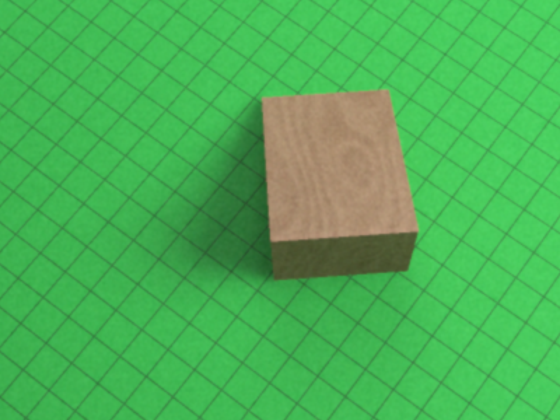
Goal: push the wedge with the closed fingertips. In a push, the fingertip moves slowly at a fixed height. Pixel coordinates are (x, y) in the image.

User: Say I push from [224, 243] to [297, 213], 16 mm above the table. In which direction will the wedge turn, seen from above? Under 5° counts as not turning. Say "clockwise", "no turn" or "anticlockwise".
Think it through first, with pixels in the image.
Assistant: In the image, it goes mostly right.
The center of mass is at [336, 195].
The push's line passes through the center of mass.
Pushing right, through the center of mass, slides it with almost no turn.
Answer: no turn
